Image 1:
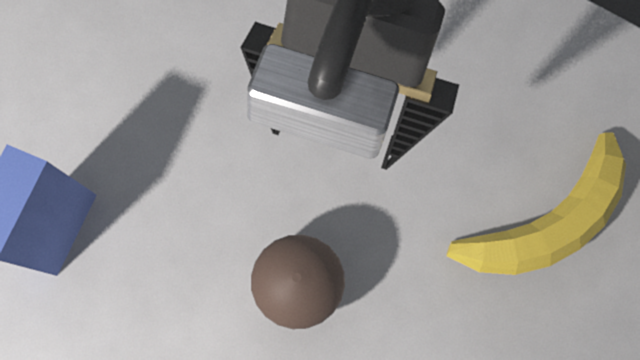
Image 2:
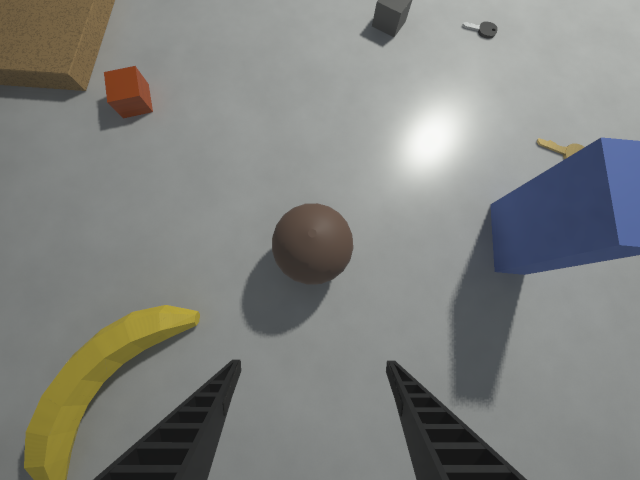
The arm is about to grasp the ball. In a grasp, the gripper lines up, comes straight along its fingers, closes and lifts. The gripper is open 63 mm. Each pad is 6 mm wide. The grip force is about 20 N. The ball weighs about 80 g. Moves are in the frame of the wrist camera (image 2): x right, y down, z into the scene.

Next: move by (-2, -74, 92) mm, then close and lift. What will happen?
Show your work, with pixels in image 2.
Open fingertips: (272, 214) and (355, 215)
Their height above the table: 45 mm
Way in: clear.
The fingers overlap it by 22 mm from their tips.
They meet a corner or a slope.
That's too steep for friction to hold.
Answer: It slips out of the fingers as they lift.

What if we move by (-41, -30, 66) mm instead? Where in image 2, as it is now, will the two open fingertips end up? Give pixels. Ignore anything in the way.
(207, 276) and (301, 277)

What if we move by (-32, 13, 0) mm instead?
(167, 396) and (313, 396)

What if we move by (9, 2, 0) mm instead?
(261, 370) and (405, 370)

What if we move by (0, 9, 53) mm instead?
(264, 341) and (366, 342)

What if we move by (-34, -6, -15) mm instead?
(140, 366) and (306, 367)

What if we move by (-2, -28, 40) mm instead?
(257, 285) and (367, 287)

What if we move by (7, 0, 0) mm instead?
(256, 365) and (402, 366)
